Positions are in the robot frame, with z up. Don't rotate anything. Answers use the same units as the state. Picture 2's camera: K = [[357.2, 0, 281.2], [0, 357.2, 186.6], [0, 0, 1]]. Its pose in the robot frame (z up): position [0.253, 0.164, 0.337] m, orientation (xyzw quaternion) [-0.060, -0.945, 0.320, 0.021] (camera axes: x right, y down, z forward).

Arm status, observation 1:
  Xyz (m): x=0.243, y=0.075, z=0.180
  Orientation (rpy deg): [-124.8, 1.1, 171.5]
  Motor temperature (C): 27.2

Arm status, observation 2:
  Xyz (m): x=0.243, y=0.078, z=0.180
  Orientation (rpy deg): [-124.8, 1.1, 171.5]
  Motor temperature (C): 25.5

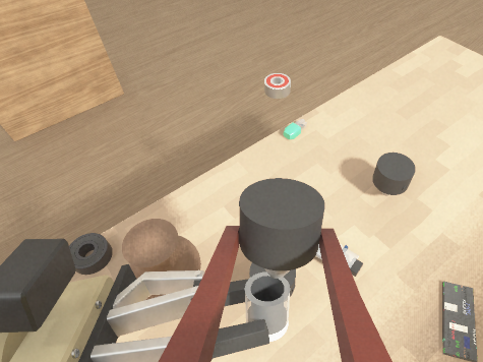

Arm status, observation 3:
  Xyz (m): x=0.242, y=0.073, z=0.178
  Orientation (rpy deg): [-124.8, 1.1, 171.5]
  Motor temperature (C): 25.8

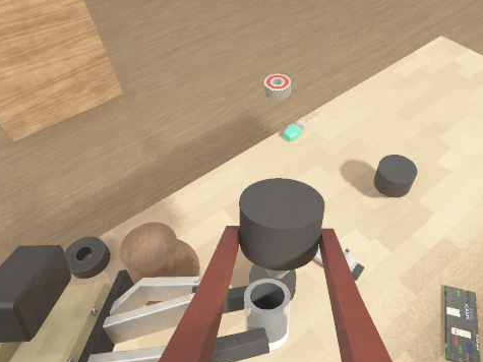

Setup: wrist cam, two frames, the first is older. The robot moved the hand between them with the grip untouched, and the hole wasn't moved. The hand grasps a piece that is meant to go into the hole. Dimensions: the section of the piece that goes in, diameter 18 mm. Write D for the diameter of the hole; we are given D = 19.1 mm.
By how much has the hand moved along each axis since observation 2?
x=-0.001, y=-0.005, z=-0.002

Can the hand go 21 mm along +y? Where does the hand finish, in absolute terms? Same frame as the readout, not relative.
x=0.242, y=0.094, z=0.178

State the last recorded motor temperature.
25.8 C
